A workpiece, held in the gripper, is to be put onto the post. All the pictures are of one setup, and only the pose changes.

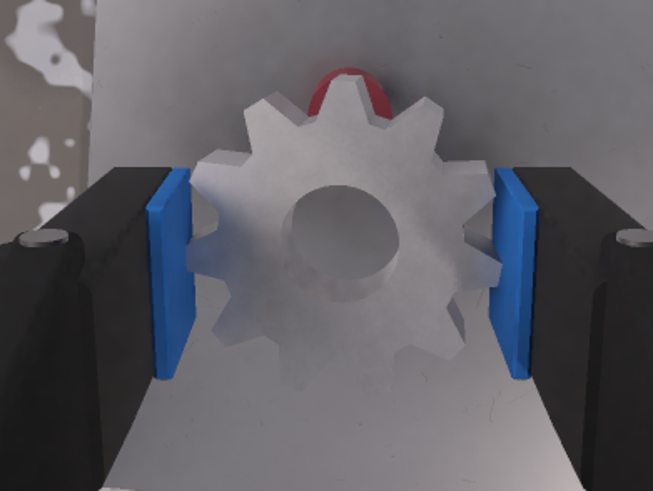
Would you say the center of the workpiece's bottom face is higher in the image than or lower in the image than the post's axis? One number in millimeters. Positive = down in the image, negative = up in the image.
14

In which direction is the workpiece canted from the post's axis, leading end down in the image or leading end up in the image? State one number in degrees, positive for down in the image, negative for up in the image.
0

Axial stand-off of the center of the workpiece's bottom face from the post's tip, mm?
Hard to tell from nearly end-on: probably 11 to 27 mm. A look from the side would settle it.

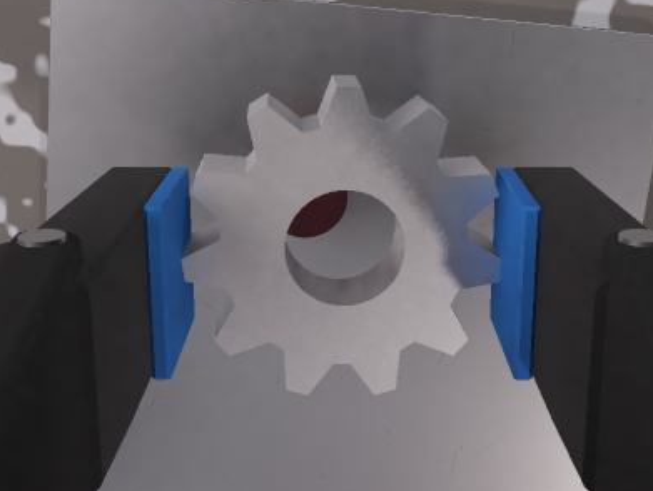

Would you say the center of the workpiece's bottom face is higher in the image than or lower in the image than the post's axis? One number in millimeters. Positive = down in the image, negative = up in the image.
2

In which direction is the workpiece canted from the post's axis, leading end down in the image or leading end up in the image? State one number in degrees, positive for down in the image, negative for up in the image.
0

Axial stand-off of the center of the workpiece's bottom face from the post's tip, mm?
Hard to tell from nearly end-on: probably 6 to 23 mm. A look from the side would settle it.

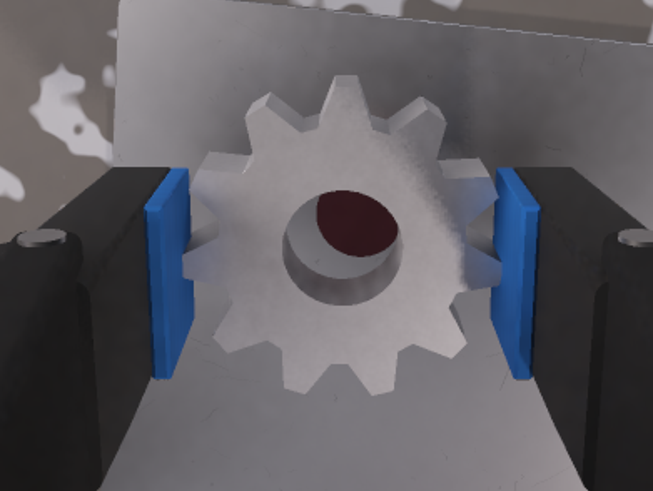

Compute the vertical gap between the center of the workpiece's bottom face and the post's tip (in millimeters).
7 mm

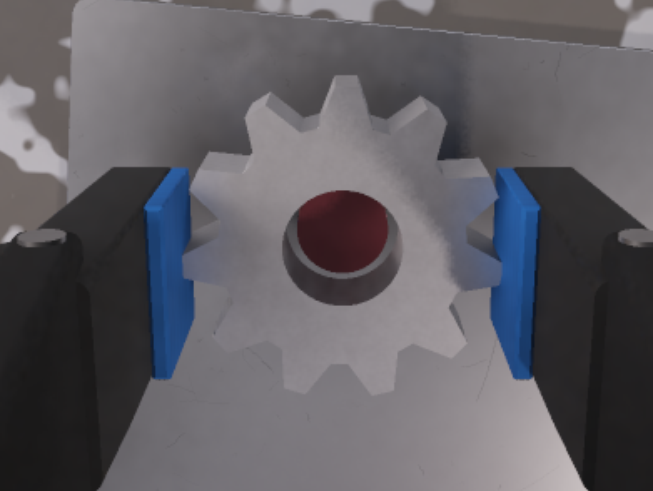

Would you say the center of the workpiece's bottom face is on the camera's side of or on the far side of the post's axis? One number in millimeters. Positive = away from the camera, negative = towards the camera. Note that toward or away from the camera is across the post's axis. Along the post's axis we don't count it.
-1

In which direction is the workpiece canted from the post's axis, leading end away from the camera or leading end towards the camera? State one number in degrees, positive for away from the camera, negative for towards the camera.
0

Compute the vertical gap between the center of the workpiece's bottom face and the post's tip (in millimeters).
0 mm

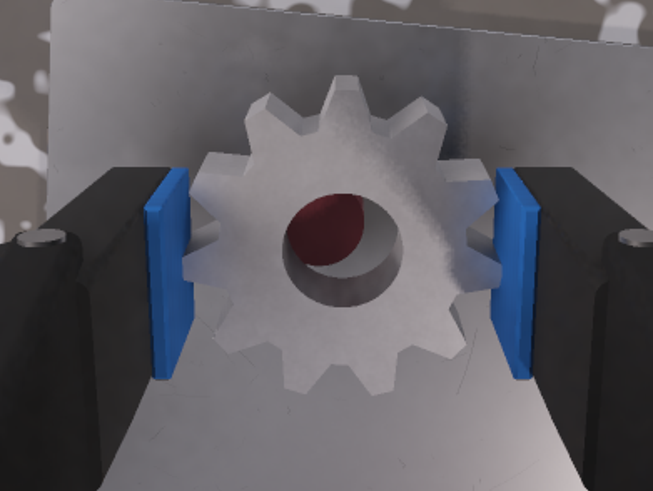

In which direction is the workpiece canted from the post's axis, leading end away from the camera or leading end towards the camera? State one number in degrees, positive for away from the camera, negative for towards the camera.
-2

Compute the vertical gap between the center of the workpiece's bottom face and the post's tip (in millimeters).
1 mm

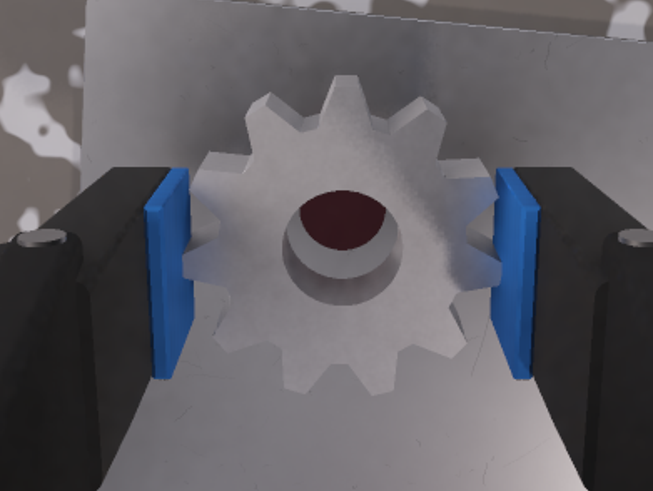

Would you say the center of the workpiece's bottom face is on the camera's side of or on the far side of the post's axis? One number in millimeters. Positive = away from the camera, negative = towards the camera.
0

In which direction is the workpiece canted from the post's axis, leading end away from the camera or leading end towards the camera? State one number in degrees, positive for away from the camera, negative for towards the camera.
0

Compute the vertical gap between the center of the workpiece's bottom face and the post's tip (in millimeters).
9 mm

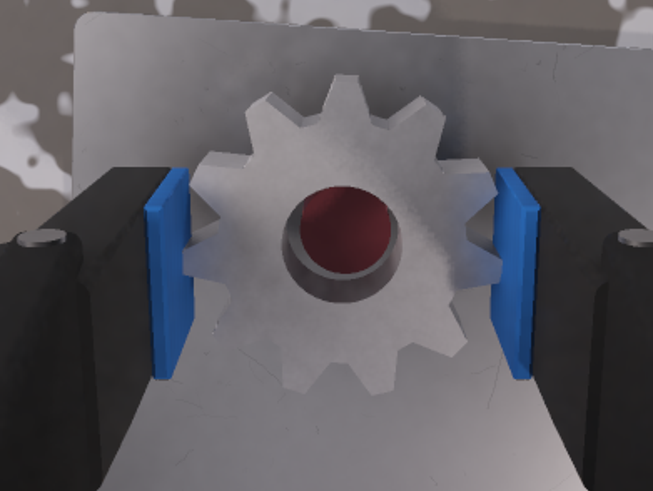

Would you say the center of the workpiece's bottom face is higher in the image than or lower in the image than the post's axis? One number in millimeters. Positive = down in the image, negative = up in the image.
-1

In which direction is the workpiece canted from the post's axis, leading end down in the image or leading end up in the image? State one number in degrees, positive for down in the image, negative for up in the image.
0

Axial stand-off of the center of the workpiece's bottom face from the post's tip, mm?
Hard to tell from nearly end-on: probably 0 to 13 mm. A look from the side would settle it.

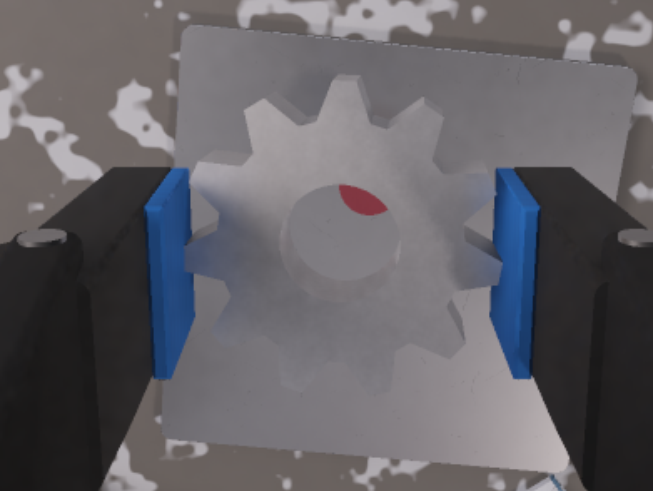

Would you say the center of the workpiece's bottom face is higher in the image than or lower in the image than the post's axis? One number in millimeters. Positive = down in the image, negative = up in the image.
-13

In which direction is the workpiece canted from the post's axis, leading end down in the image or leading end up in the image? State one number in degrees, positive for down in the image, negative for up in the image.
5

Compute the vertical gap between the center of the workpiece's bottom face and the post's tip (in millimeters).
69 mm
